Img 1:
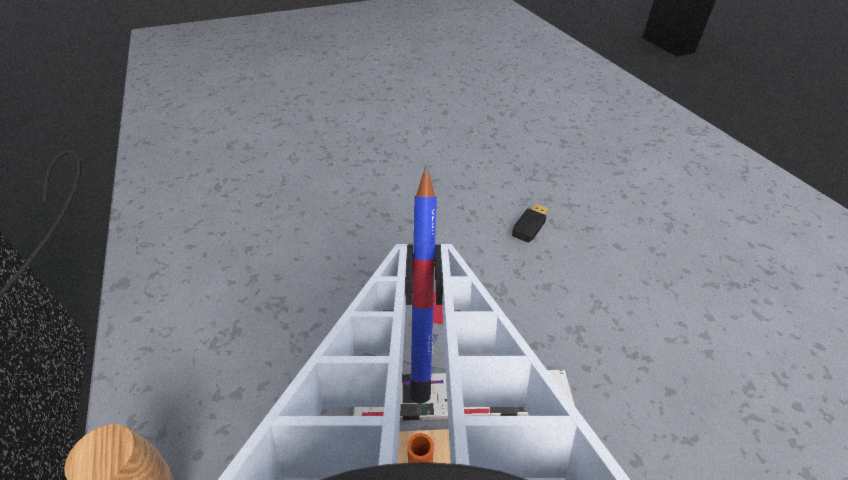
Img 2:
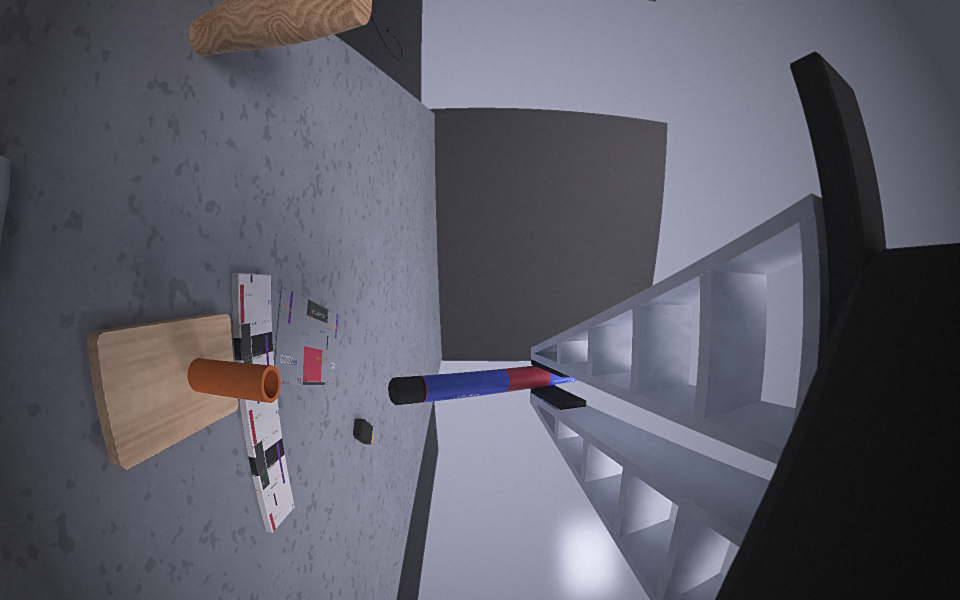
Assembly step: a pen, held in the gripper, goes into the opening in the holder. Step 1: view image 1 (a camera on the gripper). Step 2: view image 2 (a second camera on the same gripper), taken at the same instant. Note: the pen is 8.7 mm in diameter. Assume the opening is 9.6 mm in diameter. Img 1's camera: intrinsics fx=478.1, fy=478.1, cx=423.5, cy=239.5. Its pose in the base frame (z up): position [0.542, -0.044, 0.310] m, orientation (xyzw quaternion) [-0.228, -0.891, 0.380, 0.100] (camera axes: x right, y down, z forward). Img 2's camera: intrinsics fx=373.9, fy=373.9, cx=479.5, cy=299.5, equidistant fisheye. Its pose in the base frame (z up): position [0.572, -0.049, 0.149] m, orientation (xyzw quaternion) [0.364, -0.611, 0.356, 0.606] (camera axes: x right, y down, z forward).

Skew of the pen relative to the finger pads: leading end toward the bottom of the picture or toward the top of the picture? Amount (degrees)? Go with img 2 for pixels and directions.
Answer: up, 1 degree
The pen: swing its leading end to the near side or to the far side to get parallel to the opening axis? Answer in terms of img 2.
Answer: far side
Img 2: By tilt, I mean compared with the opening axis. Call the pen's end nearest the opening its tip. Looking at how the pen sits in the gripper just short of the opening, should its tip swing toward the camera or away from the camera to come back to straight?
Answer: Its tip should swing 33° away from the camera.
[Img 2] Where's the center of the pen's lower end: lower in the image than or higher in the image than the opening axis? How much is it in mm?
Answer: higher, 0.5 mm
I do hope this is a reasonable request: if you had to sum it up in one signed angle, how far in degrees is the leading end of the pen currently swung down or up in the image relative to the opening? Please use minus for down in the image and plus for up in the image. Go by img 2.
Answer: -7°
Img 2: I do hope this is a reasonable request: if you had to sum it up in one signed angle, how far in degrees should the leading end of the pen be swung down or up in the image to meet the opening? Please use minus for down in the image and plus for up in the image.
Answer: +7°
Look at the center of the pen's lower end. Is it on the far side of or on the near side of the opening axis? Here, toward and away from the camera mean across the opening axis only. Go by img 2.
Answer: far side
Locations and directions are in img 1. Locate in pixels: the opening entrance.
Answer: (420, 446)
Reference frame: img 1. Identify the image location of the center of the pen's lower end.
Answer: (420, 399)
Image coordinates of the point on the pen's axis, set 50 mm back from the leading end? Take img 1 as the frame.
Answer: (423, 285)
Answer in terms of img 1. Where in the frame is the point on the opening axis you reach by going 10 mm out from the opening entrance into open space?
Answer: (420, 436)
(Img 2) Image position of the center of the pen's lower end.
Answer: (391, 391)
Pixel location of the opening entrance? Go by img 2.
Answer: (271, 384)
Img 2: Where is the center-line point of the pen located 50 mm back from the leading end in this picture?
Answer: (520, 378)
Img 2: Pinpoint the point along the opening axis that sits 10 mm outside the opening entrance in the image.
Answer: (296, 386)
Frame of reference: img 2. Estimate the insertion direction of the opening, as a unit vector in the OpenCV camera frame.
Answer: [-1.00, 0.00, 0.01]
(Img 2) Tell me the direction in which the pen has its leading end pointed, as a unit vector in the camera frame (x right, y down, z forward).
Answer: [-0.84, -0.03, -0.54]
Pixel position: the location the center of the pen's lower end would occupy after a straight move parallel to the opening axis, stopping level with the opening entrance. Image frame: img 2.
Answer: (274, 382)
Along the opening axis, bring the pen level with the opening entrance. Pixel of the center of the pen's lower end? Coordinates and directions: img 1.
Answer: (420, 441)
